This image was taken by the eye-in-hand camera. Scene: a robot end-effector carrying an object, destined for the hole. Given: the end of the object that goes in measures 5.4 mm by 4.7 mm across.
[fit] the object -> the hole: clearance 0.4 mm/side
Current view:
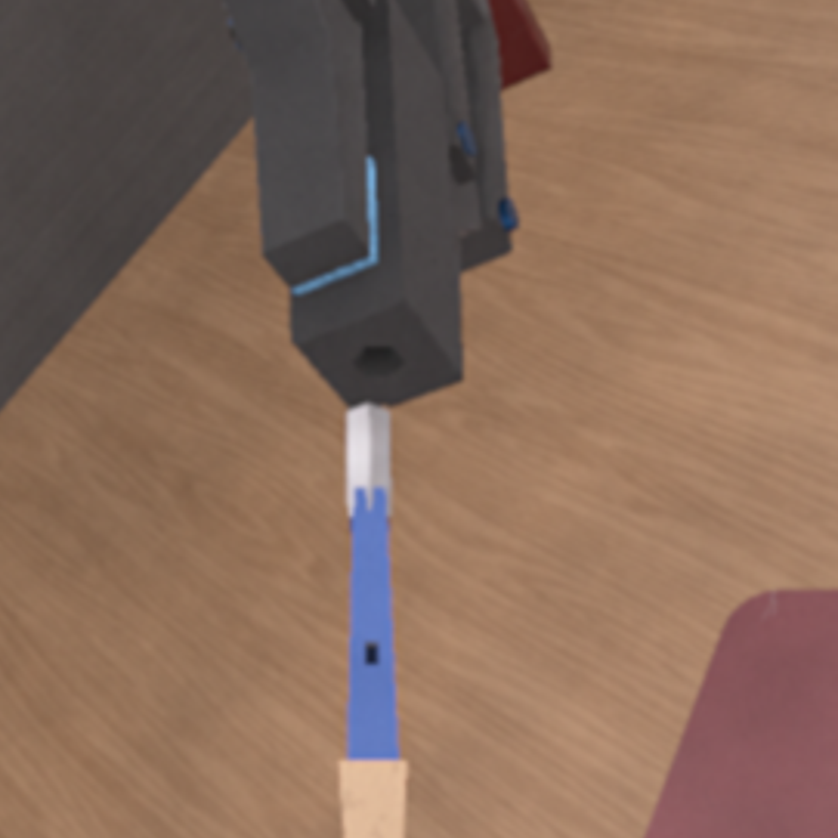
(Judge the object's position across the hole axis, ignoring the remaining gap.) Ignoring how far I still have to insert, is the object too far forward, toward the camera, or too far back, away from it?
It's too far forward.
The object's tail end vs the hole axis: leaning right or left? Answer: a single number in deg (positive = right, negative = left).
-1
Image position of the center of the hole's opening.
[378, 362]
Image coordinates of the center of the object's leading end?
[368, 418]
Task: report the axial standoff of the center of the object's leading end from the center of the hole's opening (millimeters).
10.6
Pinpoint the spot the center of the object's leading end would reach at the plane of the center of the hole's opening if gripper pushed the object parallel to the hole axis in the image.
[365, 342]
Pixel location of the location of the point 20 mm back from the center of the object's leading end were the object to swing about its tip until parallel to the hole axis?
[375, 569]
